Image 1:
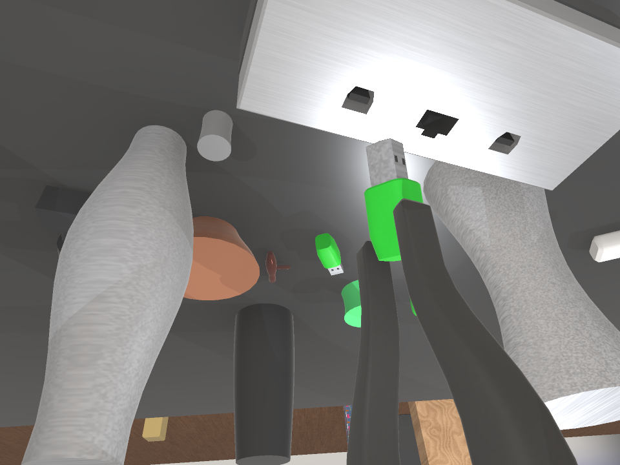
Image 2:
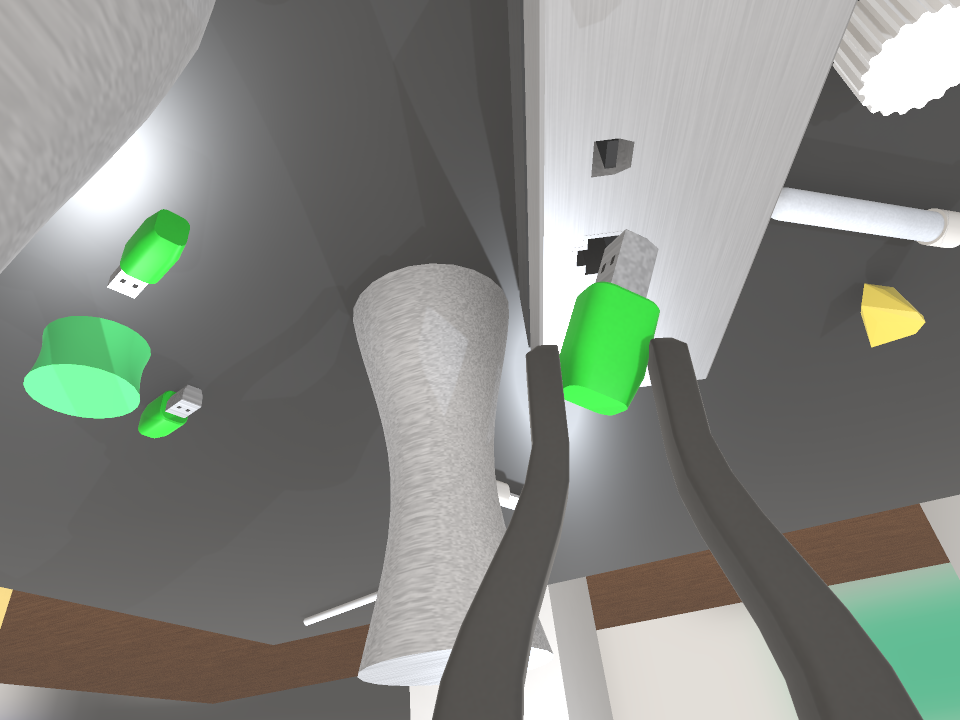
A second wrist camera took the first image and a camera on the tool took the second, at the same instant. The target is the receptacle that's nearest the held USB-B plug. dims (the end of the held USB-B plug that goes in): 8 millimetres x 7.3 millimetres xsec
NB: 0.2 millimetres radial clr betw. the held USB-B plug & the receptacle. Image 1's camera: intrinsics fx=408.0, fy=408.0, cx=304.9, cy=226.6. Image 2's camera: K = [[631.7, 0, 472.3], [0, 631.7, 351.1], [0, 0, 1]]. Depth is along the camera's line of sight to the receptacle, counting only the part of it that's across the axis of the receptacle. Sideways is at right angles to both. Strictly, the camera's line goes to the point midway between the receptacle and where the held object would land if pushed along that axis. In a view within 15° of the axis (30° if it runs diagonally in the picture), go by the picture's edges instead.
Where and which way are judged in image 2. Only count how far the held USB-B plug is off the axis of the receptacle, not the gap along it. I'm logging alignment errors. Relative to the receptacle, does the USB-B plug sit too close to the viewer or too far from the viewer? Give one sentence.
It sits too far from the viewer.
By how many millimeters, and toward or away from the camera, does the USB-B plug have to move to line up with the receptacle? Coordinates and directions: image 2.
4.5 mm toward the camera.
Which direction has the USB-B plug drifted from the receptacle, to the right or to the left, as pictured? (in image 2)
It has drifted to the left.
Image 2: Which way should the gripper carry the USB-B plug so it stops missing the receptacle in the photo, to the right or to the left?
It should carry it to the right.
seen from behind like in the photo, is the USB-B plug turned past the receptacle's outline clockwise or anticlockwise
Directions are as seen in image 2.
clockwise
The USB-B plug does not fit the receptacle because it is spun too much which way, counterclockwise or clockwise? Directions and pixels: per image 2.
clockwise
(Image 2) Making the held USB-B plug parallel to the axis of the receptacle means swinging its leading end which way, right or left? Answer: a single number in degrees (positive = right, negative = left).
-27
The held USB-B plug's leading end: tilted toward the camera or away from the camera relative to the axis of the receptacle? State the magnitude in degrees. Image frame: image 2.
toward, 3°
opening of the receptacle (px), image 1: (359, 100)
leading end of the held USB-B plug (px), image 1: (385, 145)
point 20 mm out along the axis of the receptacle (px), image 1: (370, 142)
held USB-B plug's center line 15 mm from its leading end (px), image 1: (393, 198)
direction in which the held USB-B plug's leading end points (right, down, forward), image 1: [-0.09, -0.97, 0.23]
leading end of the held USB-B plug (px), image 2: (633, 246)
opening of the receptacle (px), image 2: (612, 157)
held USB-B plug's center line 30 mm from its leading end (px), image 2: (592, 396)
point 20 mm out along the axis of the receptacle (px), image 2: (637, 229)
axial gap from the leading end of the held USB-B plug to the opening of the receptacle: 19.3 mm
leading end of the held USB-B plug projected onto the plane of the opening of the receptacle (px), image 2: (610, 177)
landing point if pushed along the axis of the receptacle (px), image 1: (373, 104)
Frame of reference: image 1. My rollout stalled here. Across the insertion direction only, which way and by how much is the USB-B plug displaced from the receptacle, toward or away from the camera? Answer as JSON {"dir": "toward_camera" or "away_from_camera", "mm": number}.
{"dir": "away_from_camera", "mm": 3.1}
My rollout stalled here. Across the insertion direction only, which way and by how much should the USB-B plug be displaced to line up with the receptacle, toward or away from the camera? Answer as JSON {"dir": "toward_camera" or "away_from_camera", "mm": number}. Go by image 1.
{"dir": "toward_camera", "mm": 3.1}
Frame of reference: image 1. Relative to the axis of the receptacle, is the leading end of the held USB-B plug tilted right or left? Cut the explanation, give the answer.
right
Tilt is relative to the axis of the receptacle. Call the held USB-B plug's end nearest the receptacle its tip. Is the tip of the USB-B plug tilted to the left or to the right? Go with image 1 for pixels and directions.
The tip is tilted to the right.
